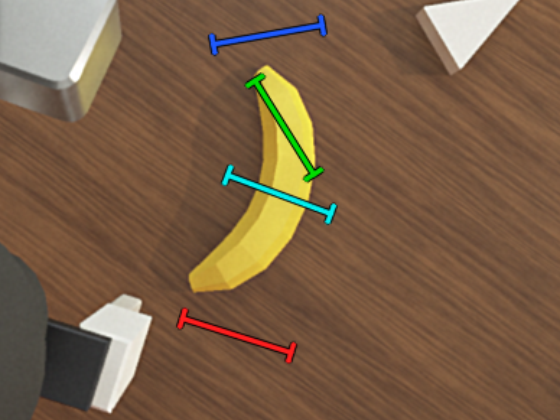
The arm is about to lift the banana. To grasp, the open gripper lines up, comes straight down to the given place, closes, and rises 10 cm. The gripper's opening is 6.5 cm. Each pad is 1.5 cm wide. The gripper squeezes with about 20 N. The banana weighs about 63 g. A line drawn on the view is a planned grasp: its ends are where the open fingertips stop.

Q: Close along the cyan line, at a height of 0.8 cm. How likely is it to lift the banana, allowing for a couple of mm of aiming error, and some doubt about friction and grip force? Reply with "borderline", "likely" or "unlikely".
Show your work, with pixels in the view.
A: Open fingertips: (227, 175) and (330, 213)
Way in: clear.
The fingers overlap it by 1.8 cm from their tips.
Width at the pads: 3.0 cm
Once gripped, the pads press on it about 5° from head-on.
Weight: about 63 g
Center of mass: (269, 189), 0.8 cm horizontally from the middle of where it's gripped
The pads can hold that.
Answer: likely
